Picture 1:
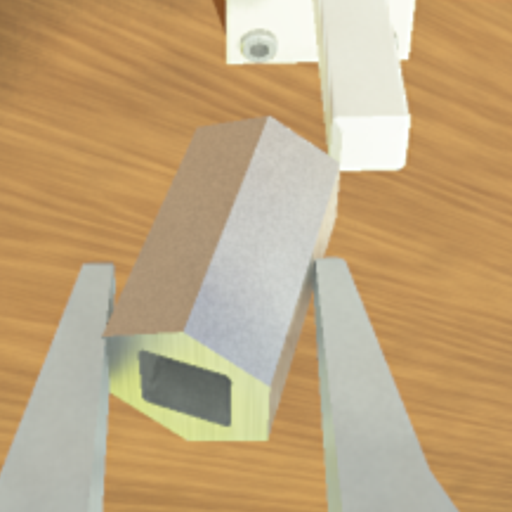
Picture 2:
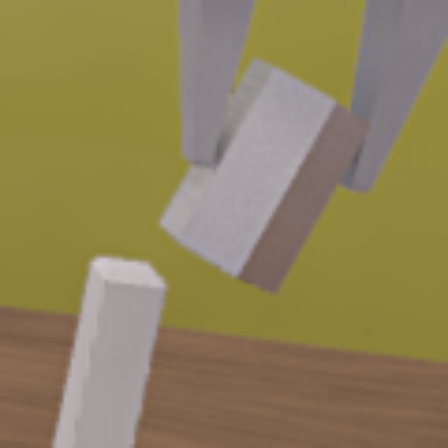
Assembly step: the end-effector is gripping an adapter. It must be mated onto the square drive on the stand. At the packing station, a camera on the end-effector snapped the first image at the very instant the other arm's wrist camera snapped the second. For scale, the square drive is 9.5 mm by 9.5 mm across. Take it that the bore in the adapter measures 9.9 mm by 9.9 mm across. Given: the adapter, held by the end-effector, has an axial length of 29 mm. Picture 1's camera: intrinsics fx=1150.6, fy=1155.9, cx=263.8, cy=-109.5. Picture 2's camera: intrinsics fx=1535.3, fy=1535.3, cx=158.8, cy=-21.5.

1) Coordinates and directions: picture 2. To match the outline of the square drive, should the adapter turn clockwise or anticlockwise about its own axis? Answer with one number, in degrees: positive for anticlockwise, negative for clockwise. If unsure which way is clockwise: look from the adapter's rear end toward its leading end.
+1

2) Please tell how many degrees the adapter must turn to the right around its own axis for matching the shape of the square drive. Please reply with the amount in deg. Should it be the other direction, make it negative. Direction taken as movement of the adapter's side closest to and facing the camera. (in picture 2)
+1

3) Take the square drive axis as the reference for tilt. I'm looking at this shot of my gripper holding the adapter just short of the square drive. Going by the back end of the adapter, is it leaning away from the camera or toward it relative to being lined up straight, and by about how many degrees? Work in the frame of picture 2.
Away from the camera, 7°

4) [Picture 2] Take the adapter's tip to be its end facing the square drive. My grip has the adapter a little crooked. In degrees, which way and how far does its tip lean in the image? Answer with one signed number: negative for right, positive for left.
18°

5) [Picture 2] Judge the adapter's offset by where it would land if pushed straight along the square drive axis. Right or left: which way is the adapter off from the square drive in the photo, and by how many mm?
Right, 12.2 mm

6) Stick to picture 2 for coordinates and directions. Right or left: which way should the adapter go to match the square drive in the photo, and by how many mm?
Left, 12.2 mm

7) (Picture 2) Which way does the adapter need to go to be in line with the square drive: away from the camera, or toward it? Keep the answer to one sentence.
It needs to go toward the camera.

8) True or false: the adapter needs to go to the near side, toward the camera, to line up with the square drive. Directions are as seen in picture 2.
True
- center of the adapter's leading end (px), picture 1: (267, 171)
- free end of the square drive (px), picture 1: (370, 150)
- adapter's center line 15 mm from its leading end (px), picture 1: (228, 274)
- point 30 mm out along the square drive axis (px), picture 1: (403, 378)
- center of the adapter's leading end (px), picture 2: (216, 259)
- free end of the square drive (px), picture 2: (130, 267)
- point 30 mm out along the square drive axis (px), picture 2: (171, 68)
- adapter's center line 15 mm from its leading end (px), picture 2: (266, 171)
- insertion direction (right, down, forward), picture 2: [-0.20, 0.98, 0.05]
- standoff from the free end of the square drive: 3.0 mm
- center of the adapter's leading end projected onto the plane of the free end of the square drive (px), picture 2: (212, 279)
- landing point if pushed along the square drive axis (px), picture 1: (266, 151)
